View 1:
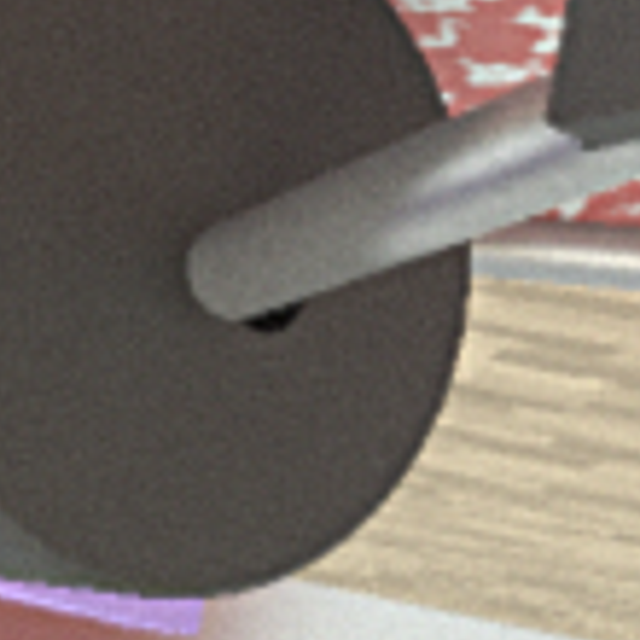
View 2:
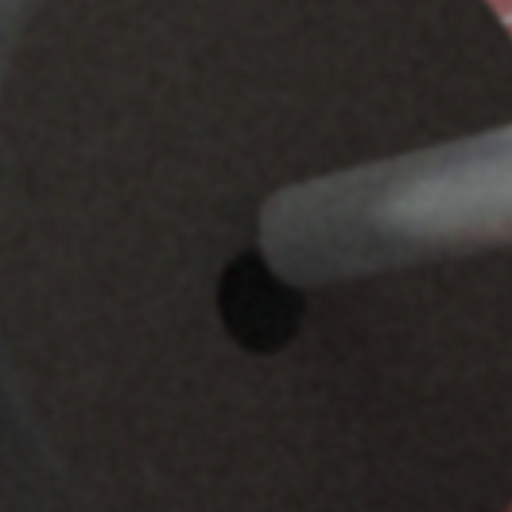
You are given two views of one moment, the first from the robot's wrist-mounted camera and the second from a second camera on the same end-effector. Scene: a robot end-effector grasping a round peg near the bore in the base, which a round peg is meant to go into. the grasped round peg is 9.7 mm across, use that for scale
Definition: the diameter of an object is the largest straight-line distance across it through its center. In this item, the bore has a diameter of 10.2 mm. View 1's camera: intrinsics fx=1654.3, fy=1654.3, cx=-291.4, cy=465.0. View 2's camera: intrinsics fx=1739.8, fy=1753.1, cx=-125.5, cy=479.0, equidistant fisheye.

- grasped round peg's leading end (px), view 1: x=230, y=271
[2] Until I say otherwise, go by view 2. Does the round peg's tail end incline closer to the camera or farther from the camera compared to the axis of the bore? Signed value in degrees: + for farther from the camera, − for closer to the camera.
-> 8
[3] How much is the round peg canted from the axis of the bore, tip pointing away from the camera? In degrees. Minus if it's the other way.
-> -8
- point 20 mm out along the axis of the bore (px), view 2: x=388, y=281
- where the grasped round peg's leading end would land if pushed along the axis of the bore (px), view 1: x=215, y=274
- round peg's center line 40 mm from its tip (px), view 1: x=524, y=152
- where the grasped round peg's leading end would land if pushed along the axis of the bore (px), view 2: x=282, y=240
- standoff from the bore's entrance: 2.5 mm
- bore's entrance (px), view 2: x=262, y=301
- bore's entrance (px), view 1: x=267, y=284
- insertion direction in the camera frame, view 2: [-0.35, 0.00, 0.94]
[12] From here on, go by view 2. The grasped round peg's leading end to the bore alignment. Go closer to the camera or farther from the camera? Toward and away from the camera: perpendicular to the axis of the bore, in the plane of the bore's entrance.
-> closer
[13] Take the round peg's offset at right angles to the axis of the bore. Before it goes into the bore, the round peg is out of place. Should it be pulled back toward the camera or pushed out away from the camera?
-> Pulled back
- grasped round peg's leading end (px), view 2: x=297, y=237
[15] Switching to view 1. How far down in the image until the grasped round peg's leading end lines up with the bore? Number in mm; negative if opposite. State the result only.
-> 1.8
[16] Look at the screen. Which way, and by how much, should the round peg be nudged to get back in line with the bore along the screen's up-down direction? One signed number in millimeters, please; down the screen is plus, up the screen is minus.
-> +1.8 mm
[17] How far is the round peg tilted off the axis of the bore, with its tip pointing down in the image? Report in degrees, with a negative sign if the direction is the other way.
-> 8
